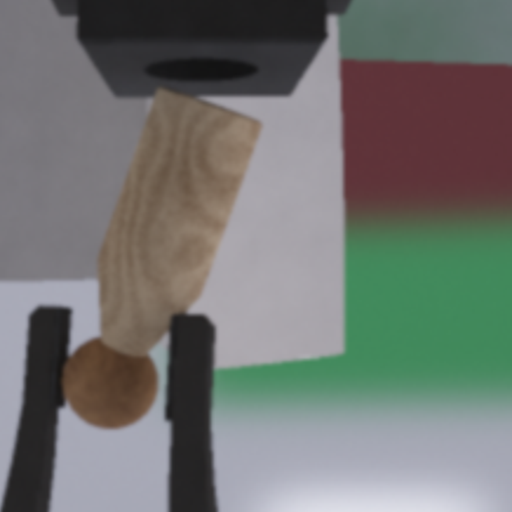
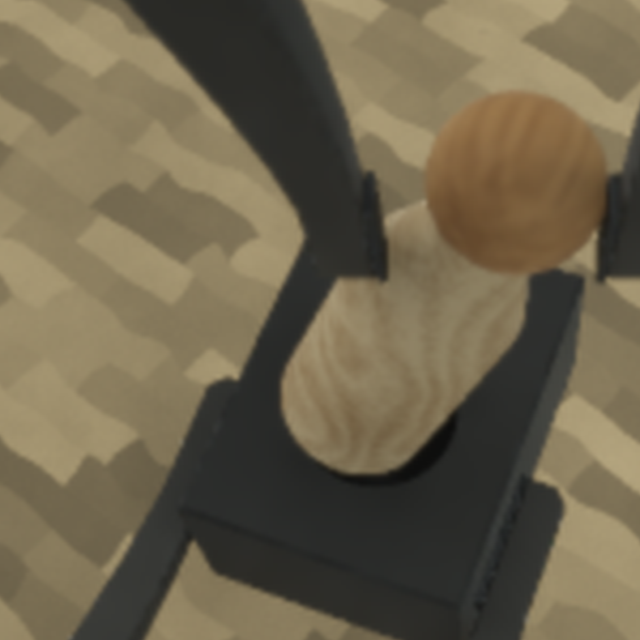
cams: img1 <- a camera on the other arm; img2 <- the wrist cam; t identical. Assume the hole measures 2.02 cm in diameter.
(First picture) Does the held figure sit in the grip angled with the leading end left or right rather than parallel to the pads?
right
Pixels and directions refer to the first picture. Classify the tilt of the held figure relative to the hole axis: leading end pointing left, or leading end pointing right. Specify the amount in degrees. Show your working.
Leading end at (211, 104)
50 mm back along its center line: (114, 372)
If it were straight, that would be at (211, 400)
The difference has a component of 99.8 px left
At about 5.85 px/mm, that's 99.8 / 5.85 = 17.1 mm
Its tail end leans asin(17.1 / 50) = 20° that way, so its leading end points right
Answer: 20° right
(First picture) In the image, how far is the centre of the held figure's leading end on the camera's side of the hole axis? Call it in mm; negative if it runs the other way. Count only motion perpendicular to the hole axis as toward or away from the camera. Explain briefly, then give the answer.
The first picture: leading end at (211, 104), hole at (200, 70)
The second picture: leading end at (355, 403), hole at (378, 412)
Let g be the gap along the axis, d the offset away from the first picture's camera, and s the offset to the right in the first picture
s ≈ 1.7 mm
In the first picture it looks 5.6 mm out along the axis: 0.98 g + 0.2 d = 5.6
In the second picture it looks 1.6 mm out along the axis: 0.41 g + 0.79 d + 0.46 s = 1.6
Solving: g = 6.2 mm, d = -2.2 mm
Answer: 2.2
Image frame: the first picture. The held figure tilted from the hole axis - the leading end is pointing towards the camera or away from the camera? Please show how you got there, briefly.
If it were straight, the held figure would be seen about 81° from end-on
It's seen about 89° from end-on
Its tail end leans 89 - 81 = 8° away from the camera, so its leading end points towards the camera
Answer: towards
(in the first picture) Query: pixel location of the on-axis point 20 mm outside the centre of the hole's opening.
(201, 186)
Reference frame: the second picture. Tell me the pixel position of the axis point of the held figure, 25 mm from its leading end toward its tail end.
(421, 312)
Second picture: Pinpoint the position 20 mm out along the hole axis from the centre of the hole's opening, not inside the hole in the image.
(366, 341)
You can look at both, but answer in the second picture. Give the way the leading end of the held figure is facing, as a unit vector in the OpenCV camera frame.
[-0.33, 0.41, 0.85]
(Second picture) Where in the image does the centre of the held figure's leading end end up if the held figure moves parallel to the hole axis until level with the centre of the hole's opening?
(359, 423)
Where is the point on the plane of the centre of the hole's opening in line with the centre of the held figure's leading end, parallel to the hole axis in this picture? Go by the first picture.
(210, 68)
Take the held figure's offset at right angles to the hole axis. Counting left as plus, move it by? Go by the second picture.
-2.6 mm
